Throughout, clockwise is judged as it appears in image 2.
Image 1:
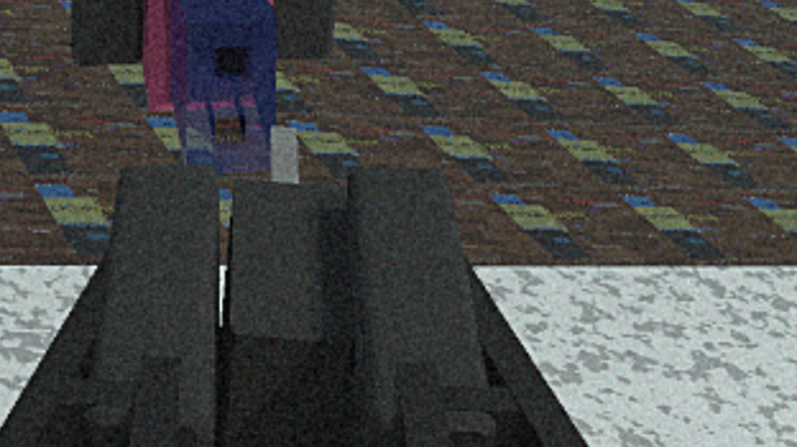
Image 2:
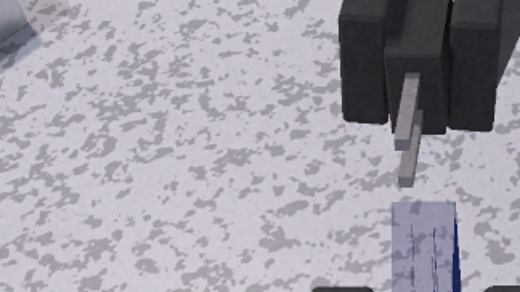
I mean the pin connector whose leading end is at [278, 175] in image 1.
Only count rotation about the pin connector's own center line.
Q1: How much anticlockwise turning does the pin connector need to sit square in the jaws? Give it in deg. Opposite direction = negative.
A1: -4
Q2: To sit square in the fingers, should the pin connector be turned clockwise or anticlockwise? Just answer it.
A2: clockwise
